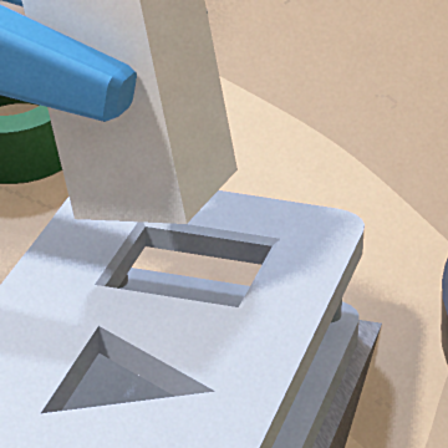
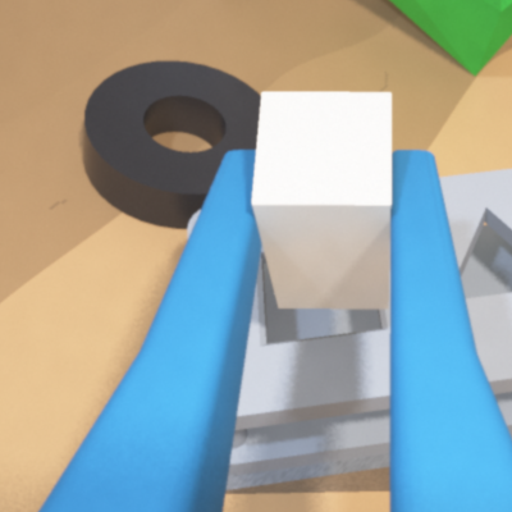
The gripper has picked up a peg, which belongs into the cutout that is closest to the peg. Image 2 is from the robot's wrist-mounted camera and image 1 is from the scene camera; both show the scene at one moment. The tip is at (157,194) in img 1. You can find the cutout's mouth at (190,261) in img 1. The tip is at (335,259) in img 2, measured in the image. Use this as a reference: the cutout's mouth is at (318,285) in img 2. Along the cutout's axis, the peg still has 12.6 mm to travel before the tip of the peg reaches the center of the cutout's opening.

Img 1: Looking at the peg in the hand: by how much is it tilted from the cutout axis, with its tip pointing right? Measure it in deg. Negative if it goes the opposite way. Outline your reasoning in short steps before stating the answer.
Tip at (157,194)
20 mm back along its center line: (130,69)
If it were straight, that would be at (157,70)
The difference has a component of 27.1 px left
At about 7.1 px/mm, that's 27.1 / 7.1 = 3.8 mm
Its rear end leans asin(3.8 / 20) = 11° that way, so its tip points right
Final answer: 11
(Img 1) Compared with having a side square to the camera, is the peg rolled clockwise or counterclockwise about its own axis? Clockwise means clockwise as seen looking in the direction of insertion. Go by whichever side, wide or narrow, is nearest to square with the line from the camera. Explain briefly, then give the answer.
Across its tip, its midline runs from (102,191) to (212,196)
Square to the camera, that would run from (96,206) to (217,182)
So it's rolled about 31° clockwise
Final answer: clockwise
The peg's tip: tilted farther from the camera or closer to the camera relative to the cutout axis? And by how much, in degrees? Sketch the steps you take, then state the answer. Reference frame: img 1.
If it were straight, the peg would be seen about 62° from end-on
It's seen about 66° from end-on
Its rear end leans 66 - 62 = 4° farther from the camera, so its tip points closer to the camera
Final answer: 4 deg closer
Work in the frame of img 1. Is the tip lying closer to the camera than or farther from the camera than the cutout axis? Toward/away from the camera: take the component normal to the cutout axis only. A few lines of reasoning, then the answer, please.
Img 1: tip at (157,194), cutout at (190,261)
Img 2: tip at (335,259), cutout at (318,285)
Let g be the gap along the axis, d the offset away from img 1's camera, and s the offset to the right in img 1
s ≈ -4.9 mm
In img 1 it looks 9.9 mm out along the axis: 0.87 g + 0.49 d = 9.9
In img 2 it looks 3.4 mm across the axis (right is positive): -0.96 d - 0.26 s = 3.4
Solving: g = 12.6 mm, d = -2.2 mm
Final answer: closer
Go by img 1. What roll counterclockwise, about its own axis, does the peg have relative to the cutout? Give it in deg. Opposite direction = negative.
-8
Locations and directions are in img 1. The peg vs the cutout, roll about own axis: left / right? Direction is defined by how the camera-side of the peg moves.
left
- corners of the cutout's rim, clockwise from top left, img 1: (145,220), (272,240), (237,303), (102,282)
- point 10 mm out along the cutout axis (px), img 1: (190,203)
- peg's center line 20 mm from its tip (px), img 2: (329,200)
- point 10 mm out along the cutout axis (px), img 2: (314,252)
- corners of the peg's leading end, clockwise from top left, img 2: (285,212), (388,212), (388,309), (278,308)
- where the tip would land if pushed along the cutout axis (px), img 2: (340,301)
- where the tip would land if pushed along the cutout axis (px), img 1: (157,267)
